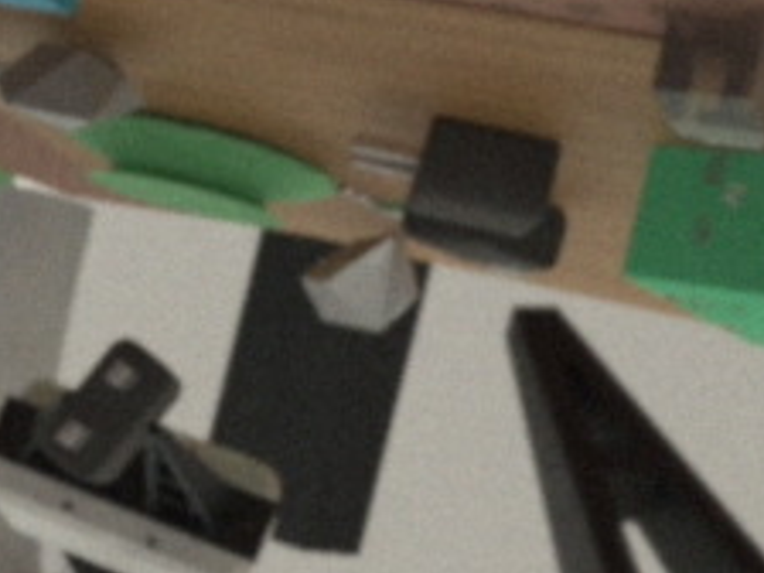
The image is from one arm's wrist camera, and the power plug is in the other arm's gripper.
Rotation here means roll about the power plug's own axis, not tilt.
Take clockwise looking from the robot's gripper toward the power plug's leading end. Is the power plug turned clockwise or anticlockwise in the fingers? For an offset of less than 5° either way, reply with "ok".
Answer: Anticlockwise
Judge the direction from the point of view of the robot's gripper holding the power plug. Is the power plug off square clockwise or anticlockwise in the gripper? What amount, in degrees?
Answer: Anticlockwise, 18°
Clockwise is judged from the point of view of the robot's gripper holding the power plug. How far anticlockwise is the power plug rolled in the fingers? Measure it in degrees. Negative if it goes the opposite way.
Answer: 18
